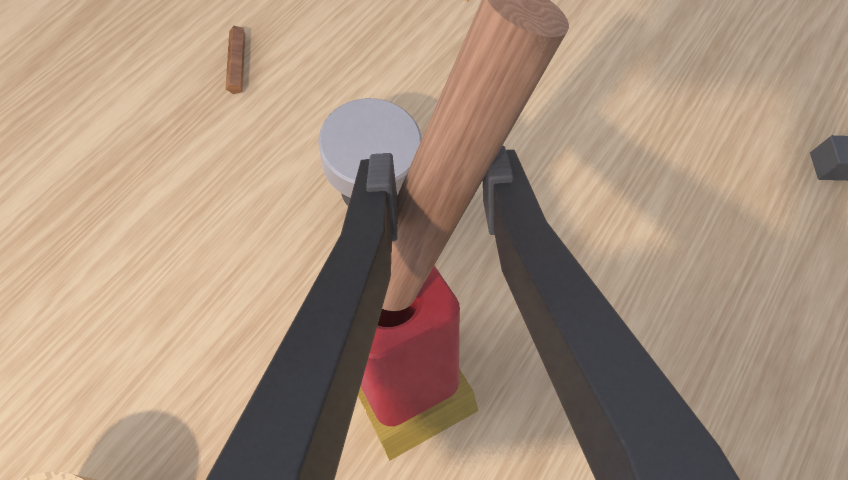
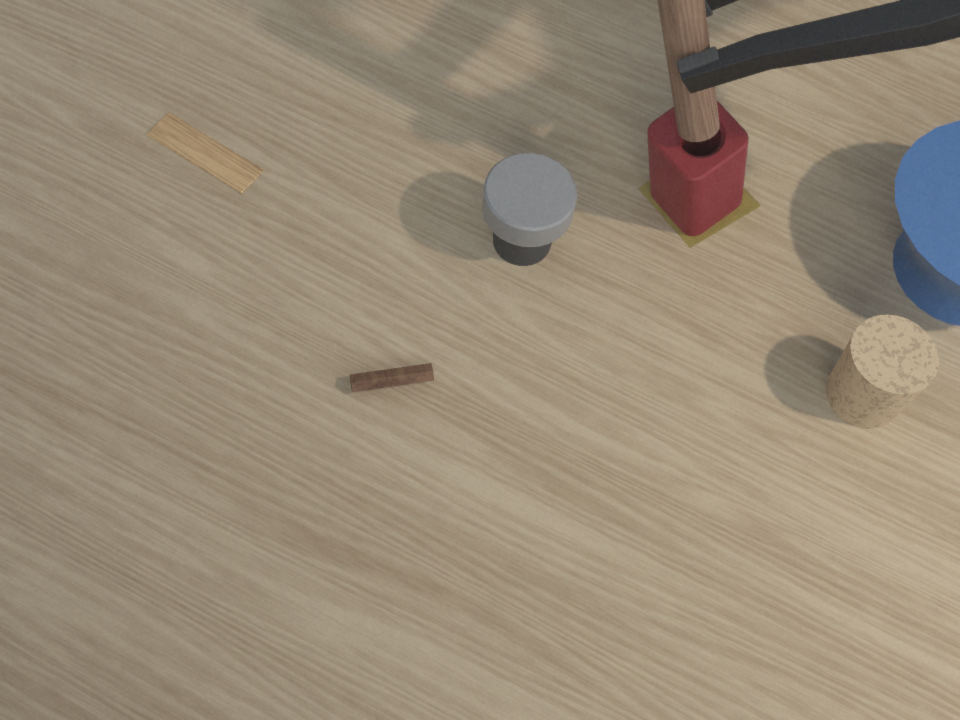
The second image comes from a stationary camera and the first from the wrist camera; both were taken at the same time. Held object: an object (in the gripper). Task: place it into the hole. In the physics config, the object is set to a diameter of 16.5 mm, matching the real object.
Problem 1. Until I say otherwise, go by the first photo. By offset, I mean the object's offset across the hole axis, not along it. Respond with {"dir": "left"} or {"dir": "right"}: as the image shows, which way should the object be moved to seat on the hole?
{"dir": "left"}
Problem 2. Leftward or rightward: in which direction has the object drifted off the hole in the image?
Rightward
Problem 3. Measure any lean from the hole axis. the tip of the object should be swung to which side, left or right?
right
